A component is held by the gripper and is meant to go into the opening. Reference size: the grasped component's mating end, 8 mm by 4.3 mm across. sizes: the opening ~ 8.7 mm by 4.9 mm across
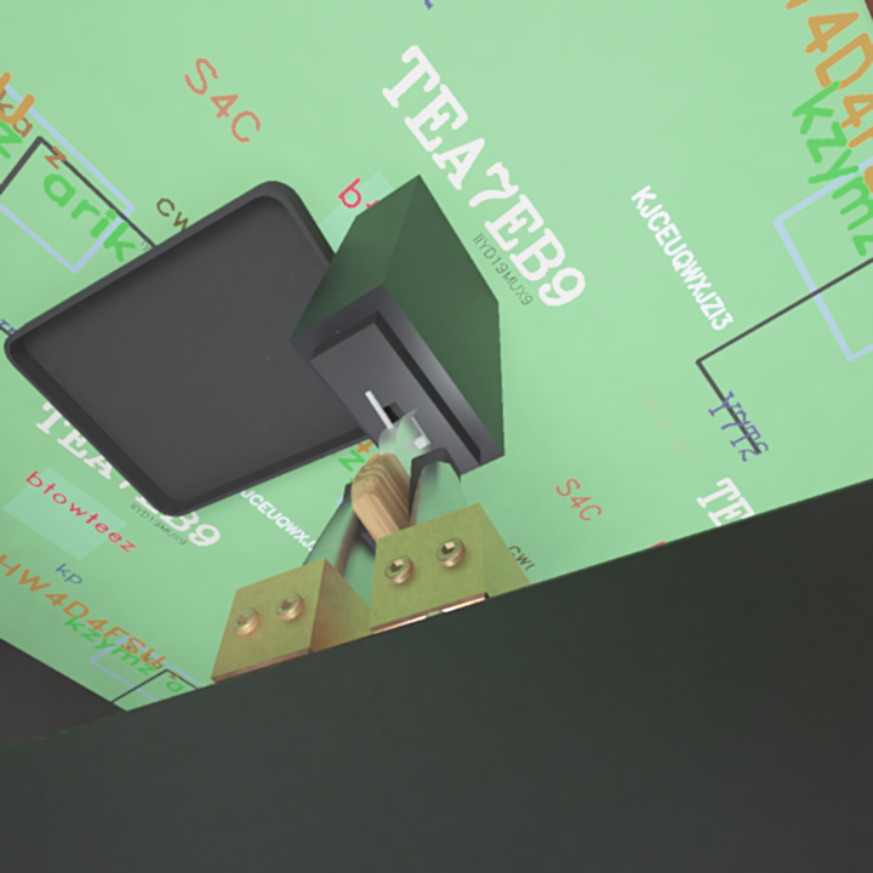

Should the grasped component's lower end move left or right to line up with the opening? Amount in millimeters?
Left, 6.0 mm
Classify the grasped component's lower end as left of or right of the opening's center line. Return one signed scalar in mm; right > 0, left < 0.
6.0
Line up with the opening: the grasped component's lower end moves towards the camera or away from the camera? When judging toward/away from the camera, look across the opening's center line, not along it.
Away
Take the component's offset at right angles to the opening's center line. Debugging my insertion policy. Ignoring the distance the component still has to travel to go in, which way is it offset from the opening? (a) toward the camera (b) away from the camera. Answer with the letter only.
a
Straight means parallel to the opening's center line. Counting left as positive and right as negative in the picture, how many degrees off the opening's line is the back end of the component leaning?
5°
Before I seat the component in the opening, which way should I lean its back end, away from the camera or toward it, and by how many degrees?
Away from the camera, by 17 degrees.
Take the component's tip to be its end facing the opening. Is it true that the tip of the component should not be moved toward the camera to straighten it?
No
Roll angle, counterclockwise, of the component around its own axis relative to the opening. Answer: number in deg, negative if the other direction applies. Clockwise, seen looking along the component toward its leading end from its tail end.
1
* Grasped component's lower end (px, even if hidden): [418, 423]
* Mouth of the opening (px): [396, 417]
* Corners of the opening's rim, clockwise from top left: [379, 409], [395, 401], [413, 425], [398, 432]
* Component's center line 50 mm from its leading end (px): [384, 502]
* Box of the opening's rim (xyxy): [379, 401, 413, 432]
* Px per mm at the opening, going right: 3.8
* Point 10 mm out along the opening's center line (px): [392, 439]
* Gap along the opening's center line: 6.4 mm
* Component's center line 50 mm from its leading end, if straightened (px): [397, 568]
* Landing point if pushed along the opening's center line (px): [420, 410]
